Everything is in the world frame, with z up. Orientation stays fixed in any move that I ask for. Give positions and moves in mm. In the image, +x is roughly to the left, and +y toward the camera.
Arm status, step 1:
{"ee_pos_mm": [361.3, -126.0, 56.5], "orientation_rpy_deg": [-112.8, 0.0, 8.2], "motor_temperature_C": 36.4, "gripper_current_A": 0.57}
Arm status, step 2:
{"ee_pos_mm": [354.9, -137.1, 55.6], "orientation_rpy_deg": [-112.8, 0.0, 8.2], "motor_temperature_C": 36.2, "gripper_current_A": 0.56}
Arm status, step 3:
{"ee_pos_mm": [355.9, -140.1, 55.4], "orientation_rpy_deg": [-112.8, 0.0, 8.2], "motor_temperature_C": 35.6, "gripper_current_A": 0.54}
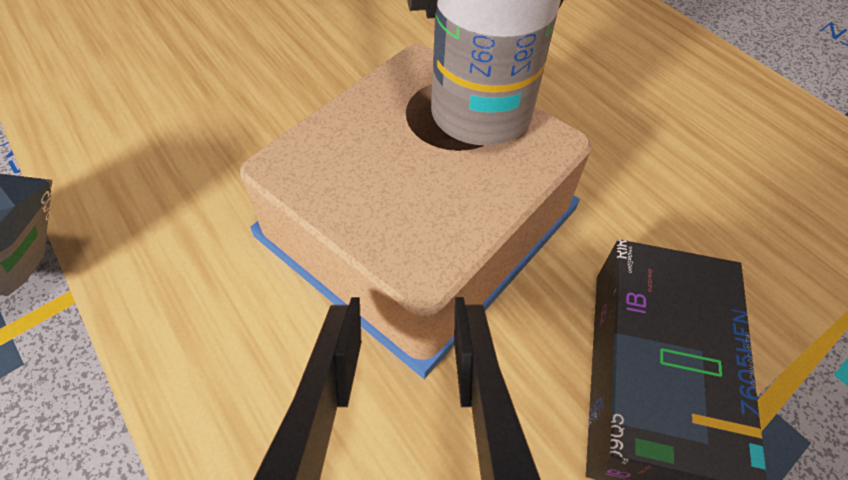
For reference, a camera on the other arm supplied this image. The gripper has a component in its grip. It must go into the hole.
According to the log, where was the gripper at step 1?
[361.3, -126.0, 56.5]

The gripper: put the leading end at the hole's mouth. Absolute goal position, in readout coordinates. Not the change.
[364.0, -142.2, 51.3]
